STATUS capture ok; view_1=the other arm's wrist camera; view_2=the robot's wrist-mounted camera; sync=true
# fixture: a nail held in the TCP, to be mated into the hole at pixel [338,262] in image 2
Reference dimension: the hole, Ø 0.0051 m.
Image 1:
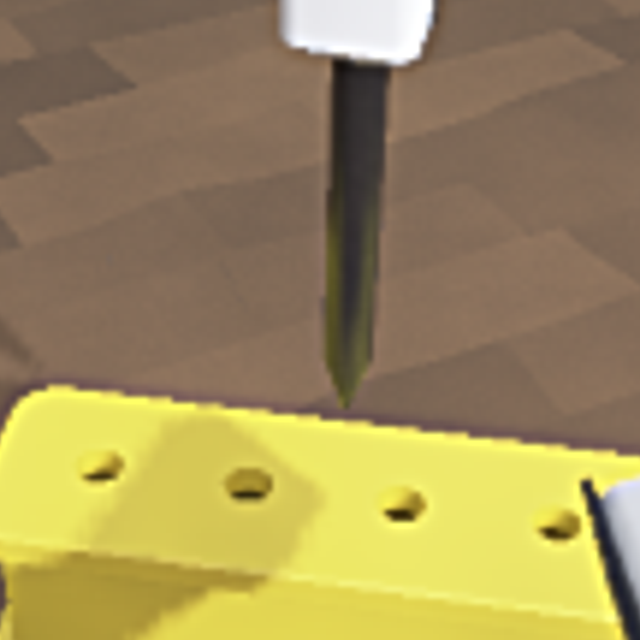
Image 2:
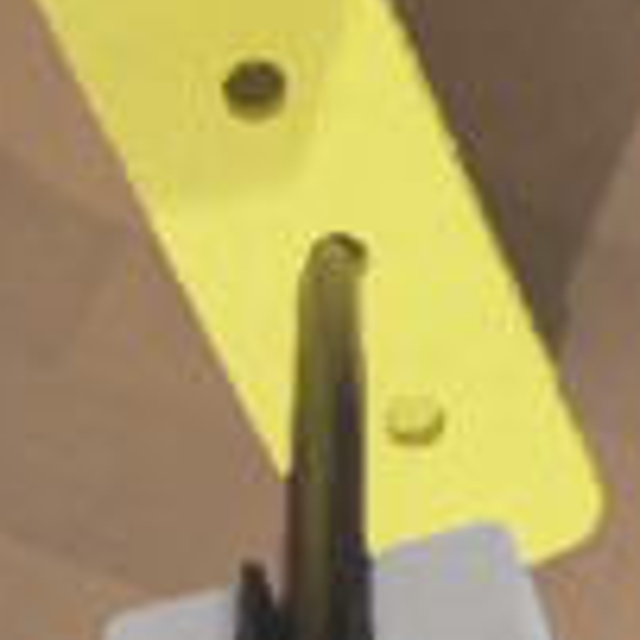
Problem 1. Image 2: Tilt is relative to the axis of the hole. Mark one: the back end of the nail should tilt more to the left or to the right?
right

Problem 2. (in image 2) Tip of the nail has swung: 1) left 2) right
2

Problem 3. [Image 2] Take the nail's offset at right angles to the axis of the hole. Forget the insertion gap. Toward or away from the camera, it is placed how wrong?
Too much toward the camera

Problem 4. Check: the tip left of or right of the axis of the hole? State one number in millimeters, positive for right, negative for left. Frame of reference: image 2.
-0.2

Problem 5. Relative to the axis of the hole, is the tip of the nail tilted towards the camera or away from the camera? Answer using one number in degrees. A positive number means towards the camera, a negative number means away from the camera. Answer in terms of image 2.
+0.9

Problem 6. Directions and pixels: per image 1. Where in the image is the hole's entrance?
x=400, y=503

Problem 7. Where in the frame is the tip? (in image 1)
x=345, y=407

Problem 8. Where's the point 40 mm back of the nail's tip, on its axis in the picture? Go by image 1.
x=360, y=62

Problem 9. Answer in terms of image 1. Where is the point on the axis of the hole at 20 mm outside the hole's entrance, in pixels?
x=416, y=351

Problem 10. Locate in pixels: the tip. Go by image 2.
x=331, y=244

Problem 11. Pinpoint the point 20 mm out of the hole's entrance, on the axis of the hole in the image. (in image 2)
x=363, y=374

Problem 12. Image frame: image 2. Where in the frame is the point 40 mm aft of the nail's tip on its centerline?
x=326, y=544

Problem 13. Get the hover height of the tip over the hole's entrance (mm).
11.1 mm

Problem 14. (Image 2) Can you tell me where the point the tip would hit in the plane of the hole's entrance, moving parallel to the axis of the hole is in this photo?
x=318, y=189

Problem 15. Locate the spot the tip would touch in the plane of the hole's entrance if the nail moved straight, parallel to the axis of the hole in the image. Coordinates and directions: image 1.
x=340, y=488
